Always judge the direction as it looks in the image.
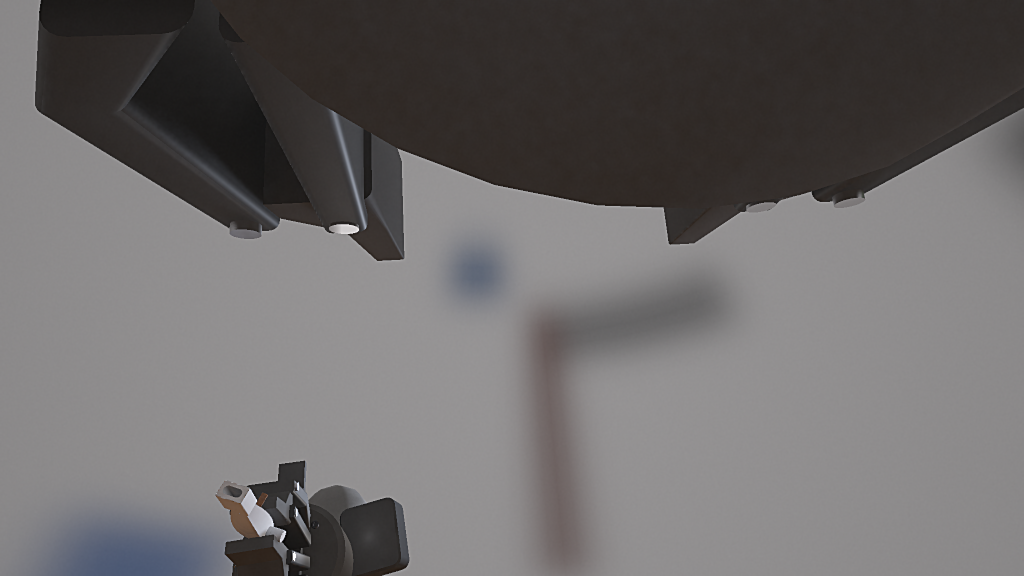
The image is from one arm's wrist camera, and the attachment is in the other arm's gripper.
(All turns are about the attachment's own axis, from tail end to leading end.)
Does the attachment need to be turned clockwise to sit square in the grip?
No
